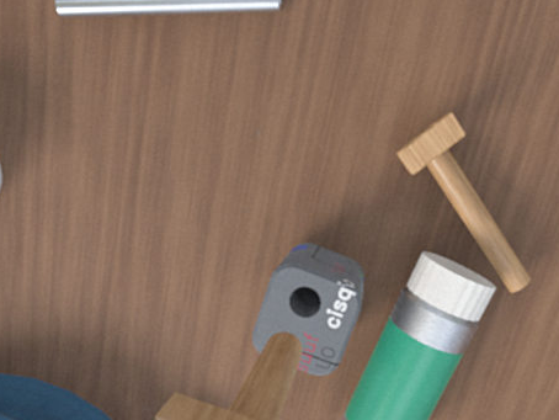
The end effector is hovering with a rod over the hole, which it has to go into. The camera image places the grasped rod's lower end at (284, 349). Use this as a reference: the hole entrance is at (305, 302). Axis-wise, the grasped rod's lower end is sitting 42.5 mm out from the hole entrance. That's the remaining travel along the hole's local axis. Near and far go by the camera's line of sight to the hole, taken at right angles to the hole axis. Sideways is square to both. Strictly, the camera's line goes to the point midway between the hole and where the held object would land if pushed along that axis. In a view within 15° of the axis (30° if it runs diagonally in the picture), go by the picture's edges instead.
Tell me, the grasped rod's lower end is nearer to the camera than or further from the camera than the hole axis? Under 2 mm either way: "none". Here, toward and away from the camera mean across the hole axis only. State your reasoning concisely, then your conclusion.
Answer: Tip at (284, 349), hole at (305, 302)
Gap along the axis ≈ 42.5 mm
Pushed straight in, it lands at (306, 301)
Its miss has a component of 1.8 px nearer to the camera
Scale that way ≈ 3.27 px/mm
Offset = 1.8 / 3.27 = 0.6 mm
Answer: none
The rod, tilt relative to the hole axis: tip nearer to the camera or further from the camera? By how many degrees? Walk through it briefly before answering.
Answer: Tip at (284, 349)
30 mm back along its center line: (257, 406)
If it were straight, that would be at (257, 406)
The difference has a component of 0.1 px further from the camera
At about 5.13 px/mm, that's 0.1 / 5.13 = 0.0 mm
Its back end leans asin(0.0 / 30) = 0° that way
Answer: 0°
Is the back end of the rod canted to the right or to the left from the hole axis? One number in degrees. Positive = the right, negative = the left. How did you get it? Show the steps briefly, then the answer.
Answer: Tip at (284, 349)
30 mm back along its center line: (257, 406)
If it were straight, that would be at (257, 406)
The difference has a component of 0.0 px to the right
At about 5.84 px/mm, that's 0.0 / 5.84 = 0.0 mm
Its back end leans asin(0.0 / 30) = 0° that way
Answer: 0
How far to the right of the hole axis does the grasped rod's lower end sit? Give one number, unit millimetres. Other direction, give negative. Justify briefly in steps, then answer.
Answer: Tip at (284, 349), hole at (305, 302)
Gap along the axis ≈ 42.5 mm
Pushed straight in, it lands at (306, 301)
Its miss has a component of 0.9 px to the right
Scale that way ≈ 3.46 px/mm
Offset = 0.9 / 3.46 = 0.3 mm
Answer: 0.3
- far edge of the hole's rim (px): (298, 316)
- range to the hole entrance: 16.9 cm
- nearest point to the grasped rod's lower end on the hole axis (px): (282, 350)
